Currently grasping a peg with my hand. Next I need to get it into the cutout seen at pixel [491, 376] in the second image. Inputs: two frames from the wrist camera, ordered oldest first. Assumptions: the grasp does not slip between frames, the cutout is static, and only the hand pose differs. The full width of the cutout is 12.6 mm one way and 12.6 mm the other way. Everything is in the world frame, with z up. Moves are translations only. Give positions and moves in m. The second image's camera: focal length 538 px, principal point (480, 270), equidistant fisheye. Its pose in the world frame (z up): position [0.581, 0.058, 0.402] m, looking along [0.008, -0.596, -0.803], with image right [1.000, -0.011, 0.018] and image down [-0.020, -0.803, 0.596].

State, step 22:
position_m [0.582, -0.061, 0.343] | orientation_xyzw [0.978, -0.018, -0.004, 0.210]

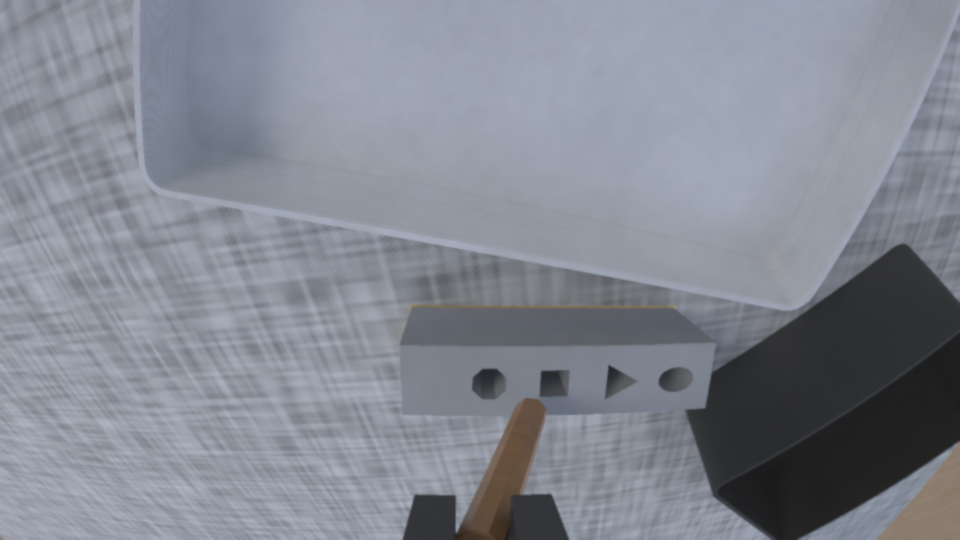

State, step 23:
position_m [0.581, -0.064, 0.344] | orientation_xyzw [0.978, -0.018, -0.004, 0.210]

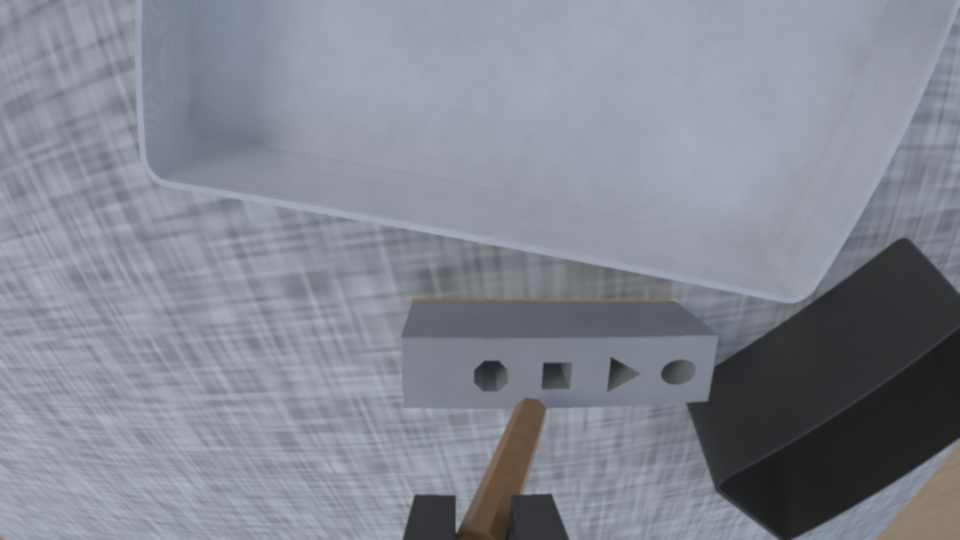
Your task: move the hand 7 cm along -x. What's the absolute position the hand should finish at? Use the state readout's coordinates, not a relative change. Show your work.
Now at [0.581, -0.064, 0.344]
Move by [-0.070, 0.000, 0.000]
x: 0.581 - 0.070 = 0.511
y: -0.064 + 0.000 = -0.064
z: 0.344 + 0.000 = 0.344
Answer: [0.511, -0.064, 0.344]

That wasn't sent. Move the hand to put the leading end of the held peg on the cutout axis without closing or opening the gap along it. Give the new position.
[0.567, -0.055, 0.340]
